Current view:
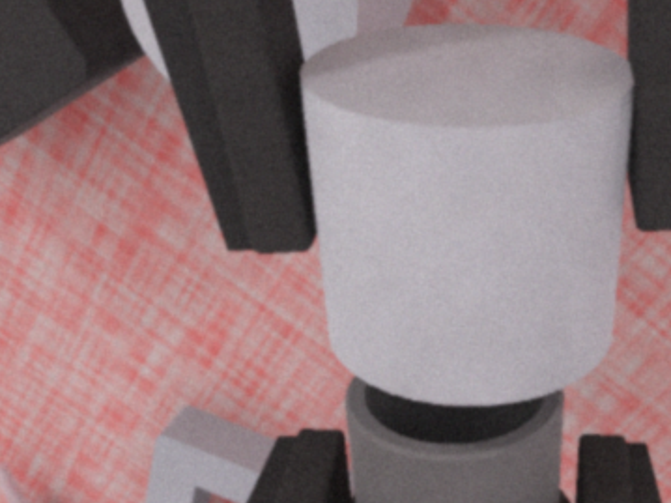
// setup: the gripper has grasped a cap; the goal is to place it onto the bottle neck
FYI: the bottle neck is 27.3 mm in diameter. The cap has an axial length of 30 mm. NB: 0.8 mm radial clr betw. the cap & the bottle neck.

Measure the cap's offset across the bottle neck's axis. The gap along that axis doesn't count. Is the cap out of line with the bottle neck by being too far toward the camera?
No
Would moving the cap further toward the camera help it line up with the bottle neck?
Yes
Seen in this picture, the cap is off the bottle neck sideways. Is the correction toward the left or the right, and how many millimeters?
Toward the left, 2.2 mm
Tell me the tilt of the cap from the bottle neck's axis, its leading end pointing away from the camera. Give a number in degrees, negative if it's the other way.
0
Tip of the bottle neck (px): [454, 390]
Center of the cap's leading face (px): [471, 327]
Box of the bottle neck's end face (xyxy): [348, 336, 559, 454]
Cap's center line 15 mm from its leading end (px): [470, 209]
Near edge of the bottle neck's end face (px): [455, 454]
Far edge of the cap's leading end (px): [469, 263]
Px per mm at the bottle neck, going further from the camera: 4.5
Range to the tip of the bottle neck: 12.7 cm
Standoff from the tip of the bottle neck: 8.1 mm
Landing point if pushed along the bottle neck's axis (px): [472, 384]
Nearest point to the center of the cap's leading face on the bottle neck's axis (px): [453, 333]
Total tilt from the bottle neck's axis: 1°
